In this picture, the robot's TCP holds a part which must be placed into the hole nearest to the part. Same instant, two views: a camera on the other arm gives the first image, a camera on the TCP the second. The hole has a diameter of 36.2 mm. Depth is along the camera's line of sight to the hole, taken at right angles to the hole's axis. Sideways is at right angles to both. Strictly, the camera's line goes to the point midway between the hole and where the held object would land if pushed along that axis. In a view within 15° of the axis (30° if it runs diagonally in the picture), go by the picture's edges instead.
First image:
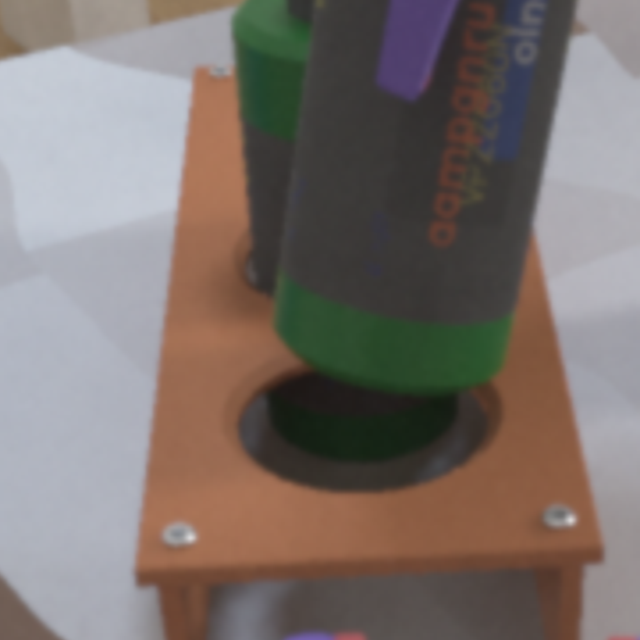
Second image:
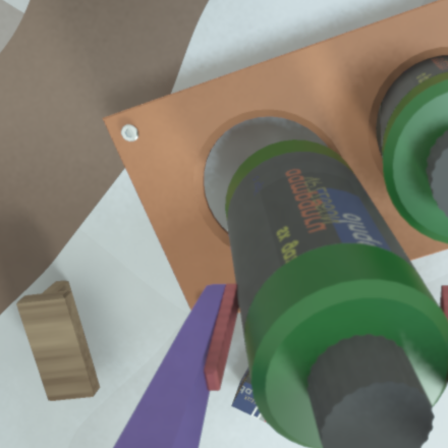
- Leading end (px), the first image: (387, 354)
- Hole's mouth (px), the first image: (363, 411)
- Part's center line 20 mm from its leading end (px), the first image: (410, 218)
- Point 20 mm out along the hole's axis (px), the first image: (356, 287)
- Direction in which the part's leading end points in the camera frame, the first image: [-0.20, 0.88, 0.43]
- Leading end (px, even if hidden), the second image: (293, 202)
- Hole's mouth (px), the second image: (271, 188)
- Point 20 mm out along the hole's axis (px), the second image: (258, 210)
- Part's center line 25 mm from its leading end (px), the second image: (309, 246)
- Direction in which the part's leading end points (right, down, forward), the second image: [-0.24, -0.46, 0.86]
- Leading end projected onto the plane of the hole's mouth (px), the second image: (295, 196)
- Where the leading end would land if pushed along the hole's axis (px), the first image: (389, 389)

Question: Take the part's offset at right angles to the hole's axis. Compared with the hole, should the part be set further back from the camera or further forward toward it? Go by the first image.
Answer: Further forward

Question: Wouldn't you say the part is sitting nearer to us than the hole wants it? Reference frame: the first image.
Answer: No

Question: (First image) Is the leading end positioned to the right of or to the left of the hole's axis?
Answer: Right

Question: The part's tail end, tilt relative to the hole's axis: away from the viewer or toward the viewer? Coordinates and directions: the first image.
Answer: Away

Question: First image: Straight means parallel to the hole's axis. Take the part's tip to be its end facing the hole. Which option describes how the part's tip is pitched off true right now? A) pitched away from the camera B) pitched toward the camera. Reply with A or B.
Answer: B

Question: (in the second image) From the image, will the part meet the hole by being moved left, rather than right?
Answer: Yes

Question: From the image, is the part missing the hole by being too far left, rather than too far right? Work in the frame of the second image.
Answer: No
